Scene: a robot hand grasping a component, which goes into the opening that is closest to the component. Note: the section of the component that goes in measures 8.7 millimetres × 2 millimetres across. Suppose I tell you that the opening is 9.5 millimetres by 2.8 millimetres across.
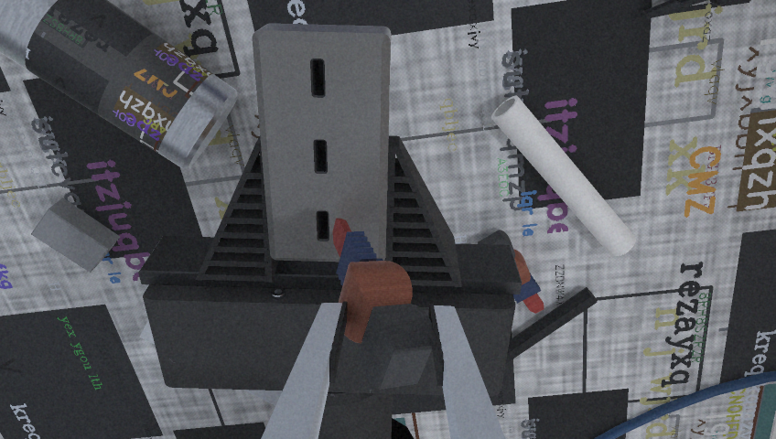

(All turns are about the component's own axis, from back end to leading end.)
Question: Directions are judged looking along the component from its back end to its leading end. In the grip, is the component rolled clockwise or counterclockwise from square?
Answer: clockwise

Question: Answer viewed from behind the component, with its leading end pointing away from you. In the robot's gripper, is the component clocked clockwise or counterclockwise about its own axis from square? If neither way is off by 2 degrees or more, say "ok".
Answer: clockwise
